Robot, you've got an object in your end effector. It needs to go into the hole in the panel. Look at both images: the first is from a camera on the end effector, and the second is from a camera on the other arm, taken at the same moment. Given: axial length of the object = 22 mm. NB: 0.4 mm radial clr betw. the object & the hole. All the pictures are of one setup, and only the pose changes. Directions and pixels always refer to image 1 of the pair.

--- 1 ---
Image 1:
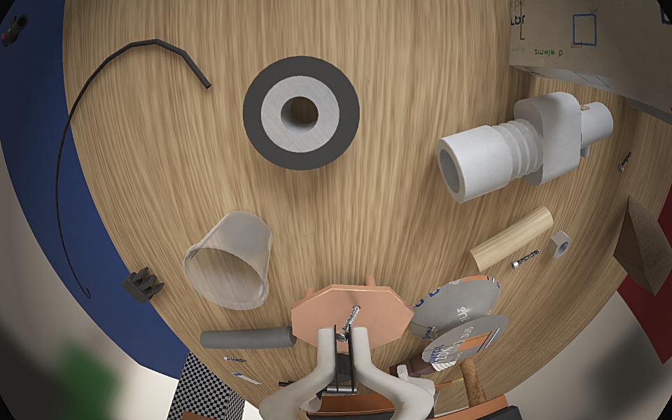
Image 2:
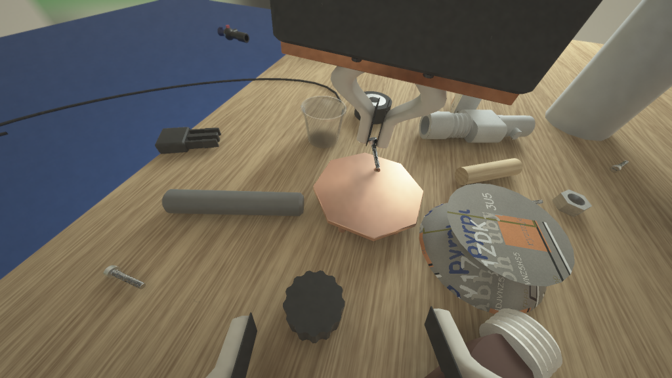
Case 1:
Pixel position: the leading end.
(356, 308)

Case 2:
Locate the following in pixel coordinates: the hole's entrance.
(356, 308)

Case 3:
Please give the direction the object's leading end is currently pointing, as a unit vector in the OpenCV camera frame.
[0.40, -0.30, 0.87]

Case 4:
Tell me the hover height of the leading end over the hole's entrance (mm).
1.1 mm

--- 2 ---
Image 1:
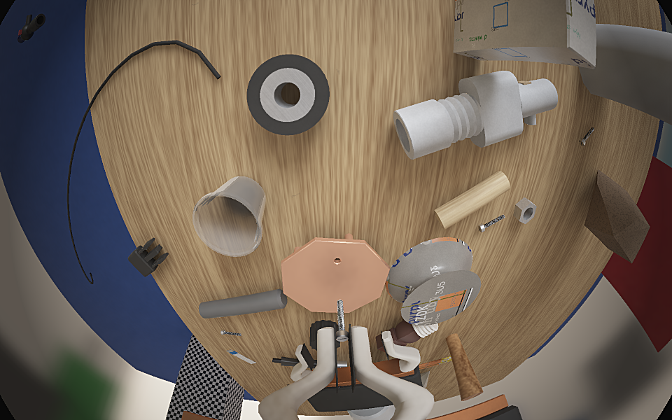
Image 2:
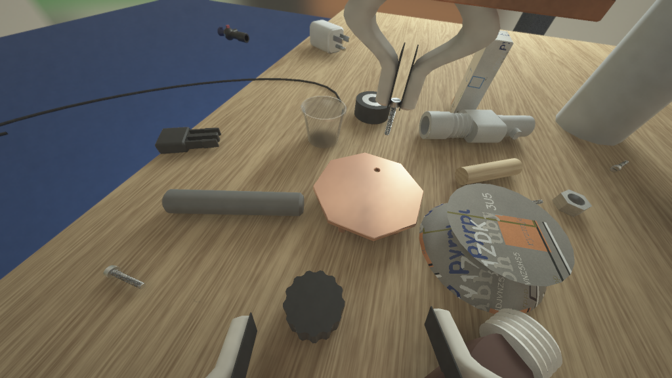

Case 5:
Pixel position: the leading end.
(339, 301)

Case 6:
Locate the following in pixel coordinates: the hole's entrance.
(337, 261)

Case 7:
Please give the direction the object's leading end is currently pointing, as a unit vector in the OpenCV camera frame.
[-0.04, -0.51, 0.86]

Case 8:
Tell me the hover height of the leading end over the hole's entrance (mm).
29.7 mm

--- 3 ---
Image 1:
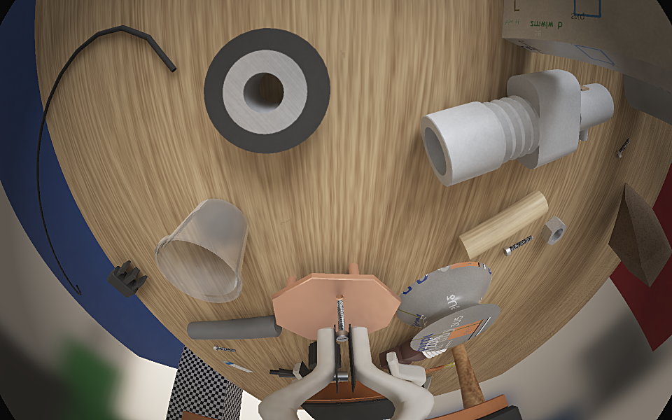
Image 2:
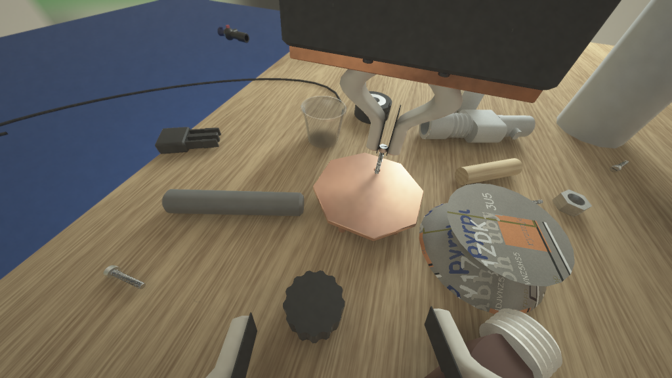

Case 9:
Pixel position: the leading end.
(339, 301)

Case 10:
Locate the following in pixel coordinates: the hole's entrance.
(339, 297)

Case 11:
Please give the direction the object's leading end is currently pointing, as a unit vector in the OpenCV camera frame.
[-0.04, -0.51, 0.86]

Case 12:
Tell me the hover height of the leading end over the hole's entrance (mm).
0.3 mm

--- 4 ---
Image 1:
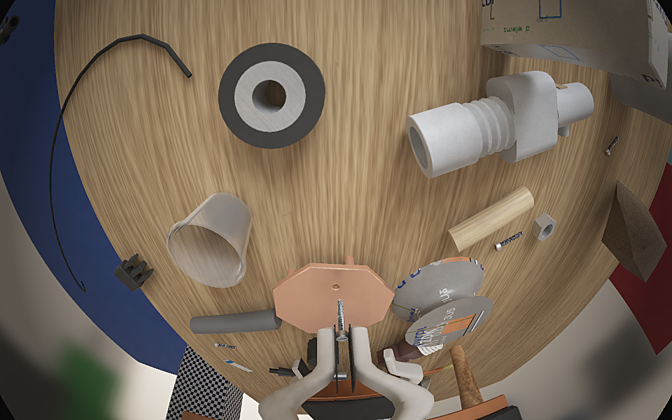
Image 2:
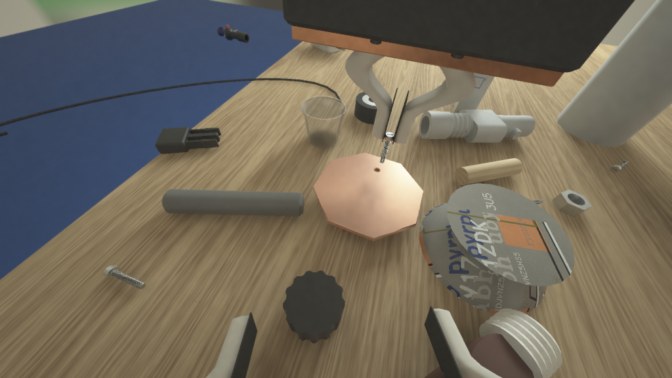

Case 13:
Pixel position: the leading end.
(339, 301)

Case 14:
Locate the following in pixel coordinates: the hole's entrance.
(335, 287)

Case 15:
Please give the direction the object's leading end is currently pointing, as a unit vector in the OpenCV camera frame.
[-0.04, -0.51, 0.86]

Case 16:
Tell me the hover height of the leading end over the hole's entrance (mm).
8.4 mm
